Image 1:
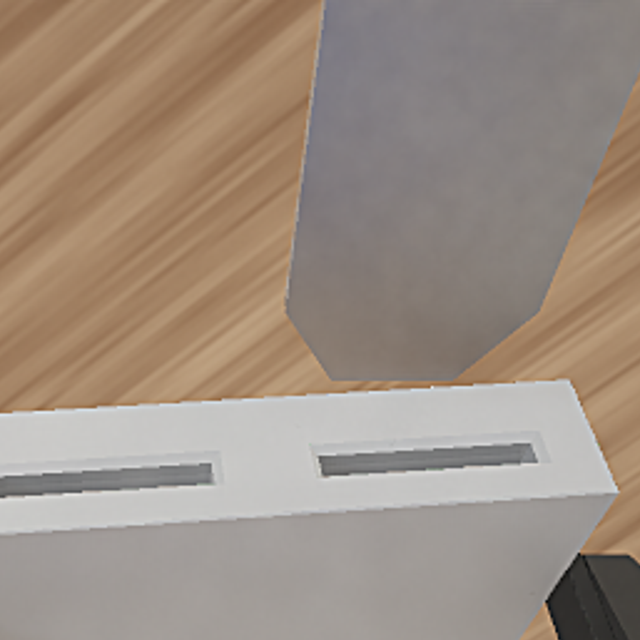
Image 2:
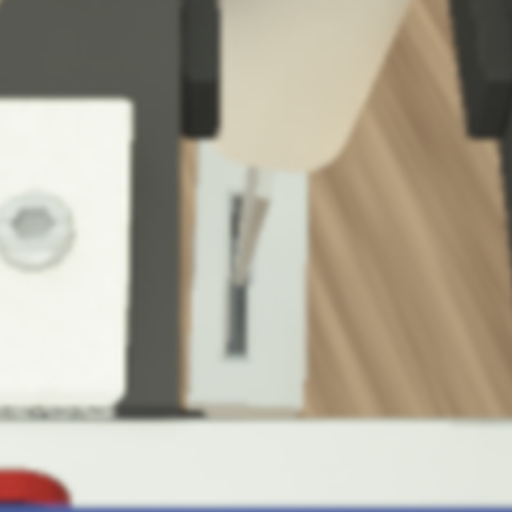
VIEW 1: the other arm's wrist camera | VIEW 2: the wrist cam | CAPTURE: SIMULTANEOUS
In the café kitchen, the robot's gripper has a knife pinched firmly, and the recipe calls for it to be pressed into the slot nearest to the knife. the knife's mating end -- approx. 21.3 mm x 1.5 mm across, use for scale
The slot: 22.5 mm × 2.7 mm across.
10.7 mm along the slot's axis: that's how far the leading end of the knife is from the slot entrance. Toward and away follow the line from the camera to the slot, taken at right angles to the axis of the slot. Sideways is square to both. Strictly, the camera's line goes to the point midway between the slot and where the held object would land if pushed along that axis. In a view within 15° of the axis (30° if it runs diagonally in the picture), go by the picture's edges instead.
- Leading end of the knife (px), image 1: [391, 377]
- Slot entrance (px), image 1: [430, 453]
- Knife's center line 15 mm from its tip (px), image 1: [430, 232]
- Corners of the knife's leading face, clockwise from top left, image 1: [330, 374], [451, 374], [453, 380], [331, 380]
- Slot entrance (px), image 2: [239, 273]
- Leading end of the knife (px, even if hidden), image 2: [245, 214]
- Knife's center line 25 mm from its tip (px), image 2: [255, 174]
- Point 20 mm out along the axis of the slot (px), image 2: [244, 251]
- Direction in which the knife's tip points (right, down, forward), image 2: [0.00, 0.34, 0.94]
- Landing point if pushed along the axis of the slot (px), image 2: [242, 228]
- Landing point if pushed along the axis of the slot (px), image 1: [368, 455]

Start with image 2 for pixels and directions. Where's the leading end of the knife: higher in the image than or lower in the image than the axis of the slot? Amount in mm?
6 mm higher

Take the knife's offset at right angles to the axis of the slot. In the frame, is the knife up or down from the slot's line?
It's up from the line in the frame.

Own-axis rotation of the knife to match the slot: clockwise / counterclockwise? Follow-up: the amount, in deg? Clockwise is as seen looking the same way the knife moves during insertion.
5° counterclockwise

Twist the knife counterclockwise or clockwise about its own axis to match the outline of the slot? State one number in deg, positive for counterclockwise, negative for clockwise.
5

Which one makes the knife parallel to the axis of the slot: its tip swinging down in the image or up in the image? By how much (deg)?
1° up

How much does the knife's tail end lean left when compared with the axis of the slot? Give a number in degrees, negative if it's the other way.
-1

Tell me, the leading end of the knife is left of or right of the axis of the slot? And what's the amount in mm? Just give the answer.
1 mm right

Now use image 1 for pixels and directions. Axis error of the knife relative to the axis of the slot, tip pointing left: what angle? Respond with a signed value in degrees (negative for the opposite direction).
-1
